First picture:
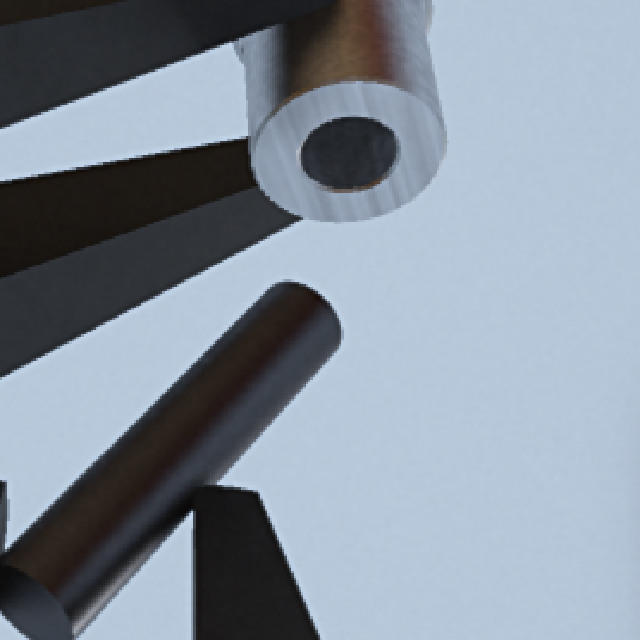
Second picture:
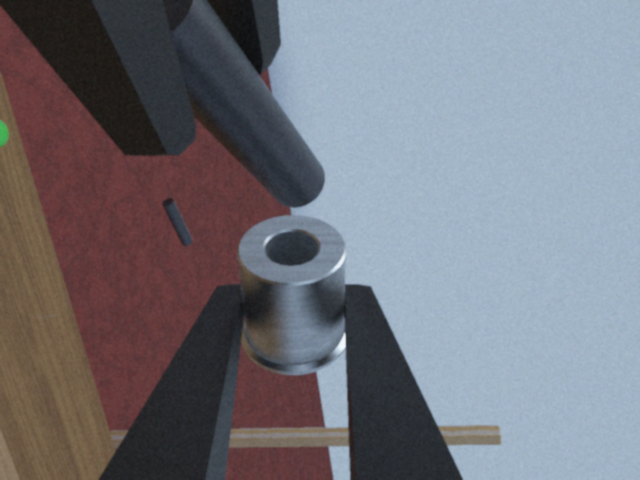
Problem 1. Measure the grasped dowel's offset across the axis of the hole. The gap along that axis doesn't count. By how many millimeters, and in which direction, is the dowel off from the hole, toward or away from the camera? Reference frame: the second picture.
8 mm toward the camera
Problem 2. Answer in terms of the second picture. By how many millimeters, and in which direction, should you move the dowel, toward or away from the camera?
8 mm away from the camera
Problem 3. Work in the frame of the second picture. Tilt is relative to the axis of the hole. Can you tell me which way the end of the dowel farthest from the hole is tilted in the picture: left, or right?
Left
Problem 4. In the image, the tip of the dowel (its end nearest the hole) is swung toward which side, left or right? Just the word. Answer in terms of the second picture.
right
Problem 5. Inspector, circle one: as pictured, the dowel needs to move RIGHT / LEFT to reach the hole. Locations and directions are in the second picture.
Left
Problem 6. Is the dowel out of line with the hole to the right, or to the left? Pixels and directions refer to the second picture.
right
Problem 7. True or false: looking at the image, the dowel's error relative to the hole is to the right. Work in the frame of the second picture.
True
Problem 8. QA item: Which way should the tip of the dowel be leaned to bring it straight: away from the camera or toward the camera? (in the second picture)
The tip should be leaned 32° toward the camera.
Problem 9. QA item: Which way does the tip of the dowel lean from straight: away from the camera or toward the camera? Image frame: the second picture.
The tip leans 32° away from the camera.
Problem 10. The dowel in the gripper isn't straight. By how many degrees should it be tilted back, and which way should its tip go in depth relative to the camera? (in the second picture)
32°, tip toward the camera
